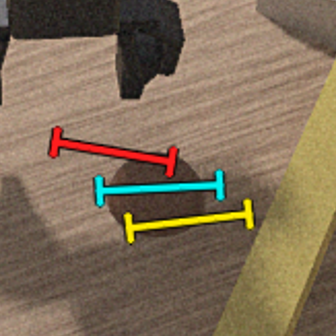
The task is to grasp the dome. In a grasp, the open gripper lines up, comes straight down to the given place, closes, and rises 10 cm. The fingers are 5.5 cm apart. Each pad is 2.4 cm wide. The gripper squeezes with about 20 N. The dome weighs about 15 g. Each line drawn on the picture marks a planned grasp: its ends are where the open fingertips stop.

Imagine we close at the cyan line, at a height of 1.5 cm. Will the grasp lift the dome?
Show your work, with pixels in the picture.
Open fingertips: (99, 191) and (219, 185)
Way in: clear.
The fingers overlap it by 0.8 cm from their tips.
They meet a corner or a slope.
That's too steep for friction to hold.
Answer: No
